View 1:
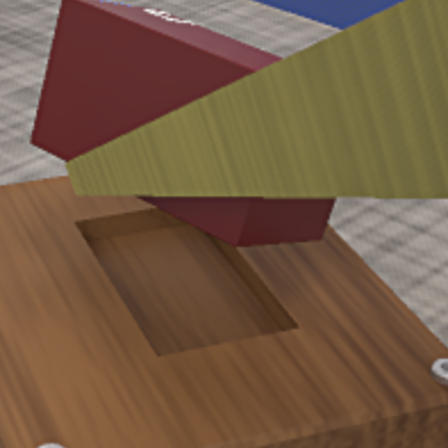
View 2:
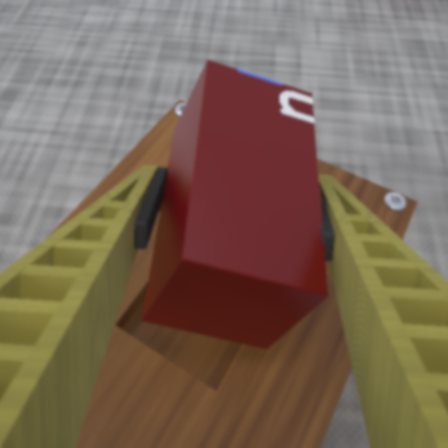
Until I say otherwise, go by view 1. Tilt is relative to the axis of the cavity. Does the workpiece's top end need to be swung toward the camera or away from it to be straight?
The top end needs to be swung toward the camera.
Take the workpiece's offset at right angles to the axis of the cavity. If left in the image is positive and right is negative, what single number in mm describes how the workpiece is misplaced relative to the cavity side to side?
+1.5 mm
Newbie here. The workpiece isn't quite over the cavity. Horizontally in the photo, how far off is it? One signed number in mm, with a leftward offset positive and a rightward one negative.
+1.5 mm
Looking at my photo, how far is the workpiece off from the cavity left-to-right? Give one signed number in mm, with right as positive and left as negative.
-1.5 mm
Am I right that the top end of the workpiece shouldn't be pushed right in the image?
Yes
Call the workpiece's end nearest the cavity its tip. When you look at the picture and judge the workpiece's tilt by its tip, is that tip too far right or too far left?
The tip is too far left.
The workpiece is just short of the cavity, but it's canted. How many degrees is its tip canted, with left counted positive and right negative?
+15°
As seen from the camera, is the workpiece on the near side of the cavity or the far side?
near
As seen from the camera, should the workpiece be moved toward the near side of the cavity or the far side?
far
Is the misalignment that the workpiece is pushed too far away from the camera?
No
